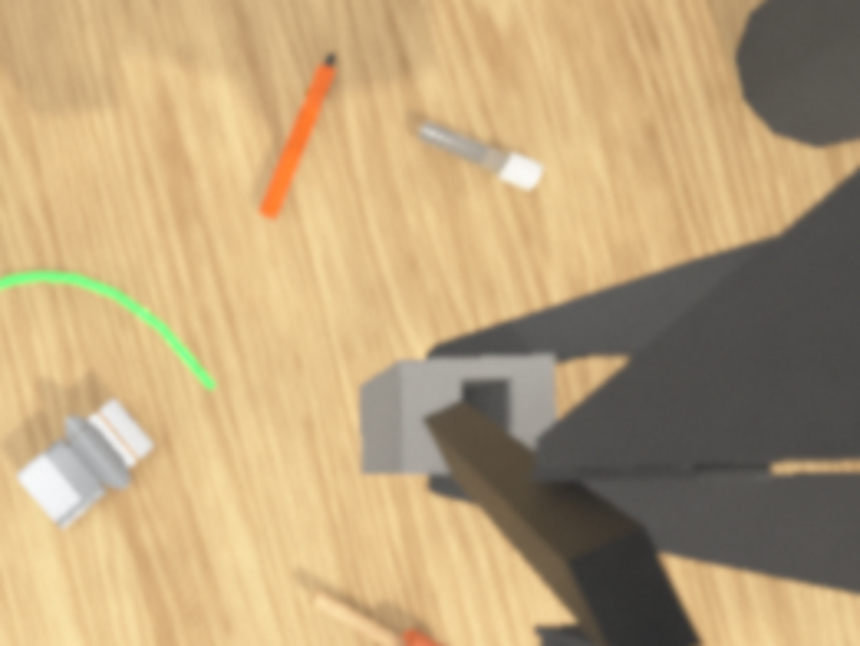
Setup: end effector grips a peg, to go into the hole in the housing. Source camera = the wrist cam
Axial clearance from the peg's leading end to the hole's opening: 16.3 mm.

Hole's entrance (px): [486, 412]
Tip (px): [456, 438]
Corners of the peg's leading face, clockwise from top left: [421, 418], [460, 399], [490, 459], [452, 477]
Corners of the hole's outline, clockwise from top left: [462, 377], [509, 376], [511, 448], [463, 449]
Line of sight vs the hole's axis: 17.0 deg
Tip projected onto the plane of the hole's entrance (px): [434, 442]
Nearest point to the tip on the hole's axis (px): [514, 405]
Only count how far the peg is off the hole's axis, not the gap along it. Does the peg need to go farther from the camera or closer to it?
Farther from the camera, by 11.3 mm.
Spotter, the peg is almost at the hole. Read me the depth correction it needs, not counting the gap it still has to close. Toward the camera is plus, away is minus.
-11.3 mm
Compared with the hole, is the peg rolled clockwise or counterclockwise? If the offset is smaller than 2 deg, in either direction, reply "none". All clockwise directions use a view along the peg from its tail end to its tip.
Counterclockwise
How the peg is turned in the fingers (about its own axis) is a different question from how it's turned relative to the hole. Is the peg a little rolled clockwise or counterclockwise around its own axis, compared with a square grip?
Counterclockwise
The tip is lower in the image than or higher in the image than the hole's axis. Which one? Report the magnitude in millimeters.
Lower, 3.7 mm
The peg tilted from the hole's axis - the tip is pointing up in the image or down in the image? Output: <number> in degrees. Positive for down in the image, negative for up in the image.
-11.7
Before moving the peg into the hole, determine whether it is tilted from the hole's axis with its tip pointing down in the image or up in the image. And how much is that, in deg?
Up, 11.7 deg
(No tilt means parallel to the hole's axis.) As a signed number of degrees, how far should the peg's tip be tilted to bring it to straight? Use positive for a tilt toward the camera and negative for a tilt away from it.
+7.0°
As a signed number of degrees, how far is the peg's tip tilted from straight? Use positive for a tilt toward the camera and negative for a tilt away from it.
-7.0°
